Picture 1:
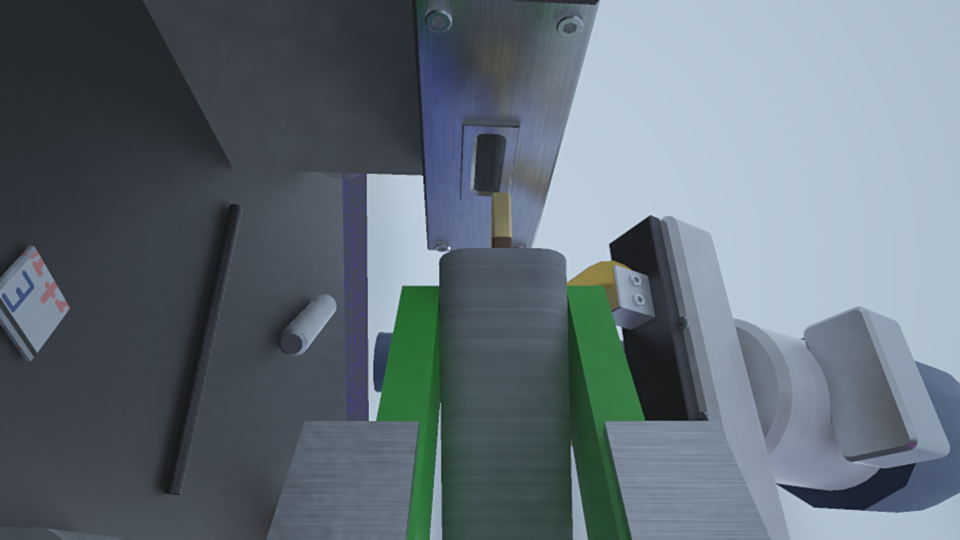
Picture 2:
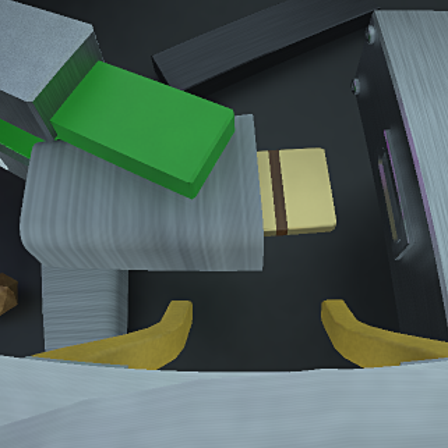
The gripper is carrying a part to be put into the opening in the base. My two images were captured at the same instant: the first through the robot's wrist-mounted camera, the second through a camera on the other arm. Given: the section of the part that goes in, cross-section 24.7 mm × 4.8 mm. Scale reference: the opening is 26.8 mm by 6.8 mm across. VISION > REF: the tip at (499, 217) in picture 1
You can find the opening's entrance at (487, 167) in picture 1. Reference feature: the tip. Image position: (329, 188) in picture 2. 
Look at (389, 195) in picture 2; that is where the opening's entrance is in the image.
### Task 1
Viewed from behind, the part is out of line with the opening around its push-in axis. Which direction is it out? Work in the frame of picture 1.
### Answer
Counterclockwise
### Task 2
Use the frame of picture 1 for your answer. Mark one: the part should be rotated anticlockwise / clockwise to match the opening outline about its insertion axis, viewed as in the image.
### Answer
clockwise
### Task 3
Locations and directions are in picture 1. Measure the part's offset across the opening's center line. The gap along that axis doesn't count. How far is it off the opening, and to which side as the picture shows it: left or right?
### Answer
3.3 mm to the right
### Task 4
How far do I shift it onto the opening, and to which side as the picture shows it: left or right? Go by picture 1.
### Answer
3.3 mm to the left
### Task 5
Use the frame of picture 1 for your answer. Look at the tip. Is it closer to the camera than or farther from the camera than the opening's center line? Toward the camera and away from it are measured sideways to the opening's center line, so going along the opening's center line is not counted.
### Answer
closer
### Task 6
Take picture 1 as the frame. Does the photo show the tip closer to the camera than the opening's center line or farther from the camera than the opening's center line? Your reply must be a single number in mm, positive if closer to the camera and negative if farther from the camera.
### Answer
2.0
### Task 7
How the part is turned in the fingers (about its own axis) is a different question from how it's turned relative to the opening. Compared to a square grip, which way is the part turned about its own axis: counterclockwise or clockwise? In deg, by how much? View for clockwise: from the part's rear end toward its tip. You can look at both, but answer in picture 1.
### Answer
0°
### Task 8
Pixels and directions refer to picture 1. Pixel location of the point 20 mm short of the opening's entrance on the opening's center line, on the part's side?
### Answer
(487, 228)
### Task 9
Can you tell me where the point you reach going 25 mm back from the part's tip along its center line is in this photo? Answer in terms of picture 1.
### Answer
(501, 304)
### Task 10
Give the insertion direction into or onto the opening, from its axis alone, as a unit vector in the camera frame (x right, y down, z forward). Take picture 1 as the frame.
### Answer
[0.00, -0.89, 0.45]
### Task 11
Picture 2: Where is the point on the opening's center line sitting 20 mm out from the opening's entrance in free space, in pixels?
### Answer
(321, 200)
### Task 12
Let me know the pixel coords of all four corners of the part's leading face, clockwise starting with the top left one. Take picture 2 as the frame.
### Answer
(323, 148), (336, 223), (334, 230), (321, 156)
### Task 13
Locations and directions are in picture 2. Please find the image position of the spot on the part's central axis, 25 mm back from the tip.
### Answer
(238, 194)
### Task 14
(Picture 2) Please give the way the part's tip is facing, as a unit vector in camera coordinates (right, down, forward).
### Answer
[1.00, -0.06, 0.02]
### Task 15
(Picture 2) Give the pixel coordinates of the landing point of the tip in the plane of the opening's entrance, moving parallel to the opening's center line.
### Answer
(390, 183)
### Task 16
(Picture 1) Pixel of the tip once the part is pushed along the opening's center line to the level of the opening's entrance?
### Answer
(498, 162)
